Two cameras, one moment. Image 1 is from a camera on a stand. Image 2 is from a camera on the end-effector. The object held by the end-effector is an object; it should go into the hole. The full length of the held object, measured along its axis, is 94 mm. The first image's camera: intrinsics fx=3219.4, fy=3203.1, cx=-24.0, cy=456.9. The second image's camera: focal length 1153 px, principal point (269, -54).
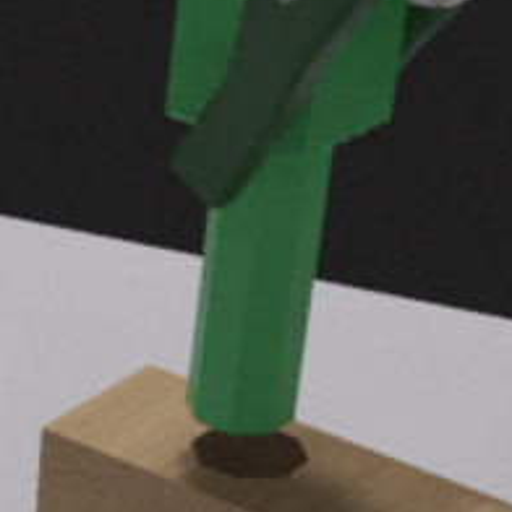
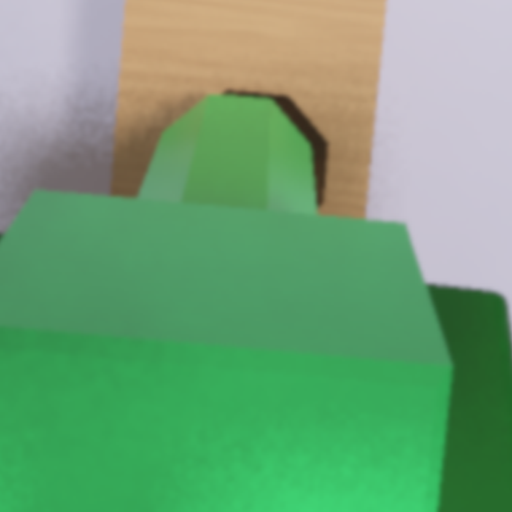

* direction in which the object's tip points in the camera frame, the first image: [-0.08, 0.89, 0.45]
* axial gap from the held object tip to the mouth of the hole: 9 mm
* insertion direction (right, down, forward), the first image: [-0.05, 0.87, 0.49]
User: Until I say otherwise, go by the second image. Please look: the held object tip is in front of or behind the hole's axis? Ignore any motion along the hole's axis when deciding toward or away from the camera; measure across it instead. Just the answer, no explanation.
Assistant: in front
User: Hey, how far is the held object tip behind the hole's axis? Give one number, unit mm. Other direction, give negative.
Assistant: -2
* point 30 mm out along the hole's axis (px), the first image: (263, 322)
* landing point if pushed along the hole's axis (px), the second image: (239, 150)
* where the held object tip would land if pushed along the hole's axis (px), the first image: (235, 450)
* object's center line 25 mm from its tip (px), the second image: (226, 224)
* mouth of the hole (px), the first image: (249, 451)
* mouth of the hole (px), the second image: (251, 166)
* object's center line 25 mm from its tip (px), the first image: (253, 305)
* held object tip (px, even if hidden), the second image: (234, 166)
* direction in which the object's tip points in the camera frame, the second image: [0.01, -0.10, 1.00]
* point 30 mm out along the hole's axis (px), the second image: (233, 233)
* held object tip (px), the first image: (239, 414)
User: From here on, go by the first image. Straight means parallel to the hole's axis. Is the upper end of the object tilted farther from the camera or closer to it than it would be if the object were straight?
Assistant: farther
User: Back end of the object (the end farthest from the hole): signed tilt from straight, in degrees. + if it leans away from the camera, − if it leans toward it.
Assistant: 3°
